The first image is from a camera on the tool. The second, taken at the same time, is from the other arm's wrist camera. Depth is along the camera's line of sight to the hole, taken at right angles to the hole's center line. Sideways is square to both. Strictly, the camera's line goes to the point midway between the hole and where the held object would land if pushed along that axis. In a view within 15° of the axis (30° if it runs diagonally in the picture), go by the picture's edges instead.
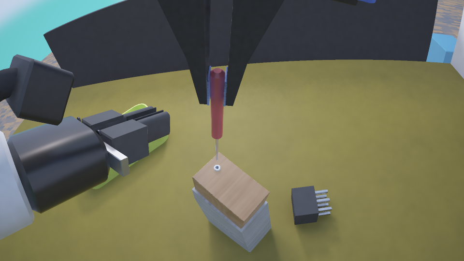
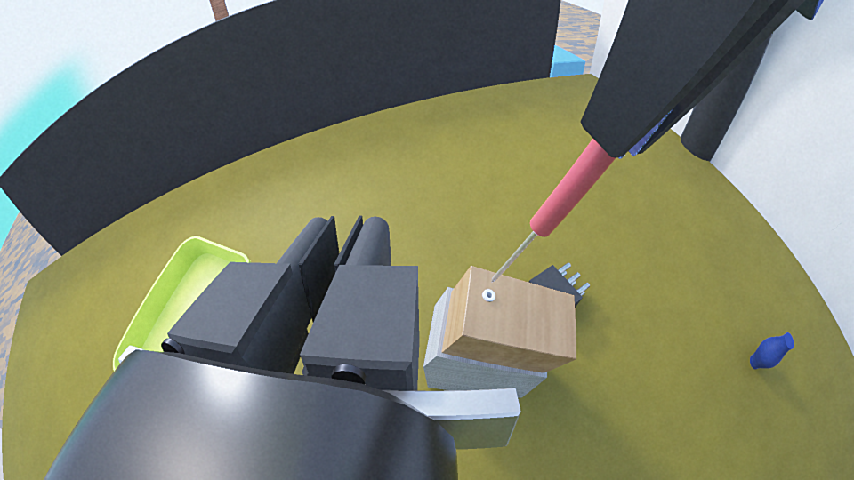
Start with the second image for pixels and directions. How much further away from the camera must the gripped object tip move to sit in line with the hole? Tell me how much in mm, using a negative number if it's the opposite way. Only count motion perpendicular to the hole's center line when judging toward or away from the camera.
-1
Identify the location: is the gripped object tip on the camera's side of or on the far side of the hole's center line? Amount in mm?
1 mm to the far side
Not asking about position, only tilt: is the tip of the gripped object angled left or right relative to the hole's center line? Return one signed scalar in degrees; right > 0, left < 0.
-0.1
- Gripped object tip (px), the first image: [216, 160]
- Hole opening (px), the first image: [217, 167]
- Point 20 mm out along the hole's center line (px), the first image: [216, 156]
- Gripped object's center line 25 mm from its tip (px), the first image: [216, 145]
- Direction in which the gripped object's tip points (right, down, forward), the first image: [-0.05, 0.57, 0.82]
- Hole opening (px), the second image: [489, 294]
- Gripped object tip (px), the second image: [491, 282]
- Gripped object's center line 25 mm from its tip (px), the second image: [518, 252]
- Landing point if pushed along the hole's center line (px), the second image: [485, 288]
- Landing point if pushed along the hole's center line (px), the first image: [217, 164]
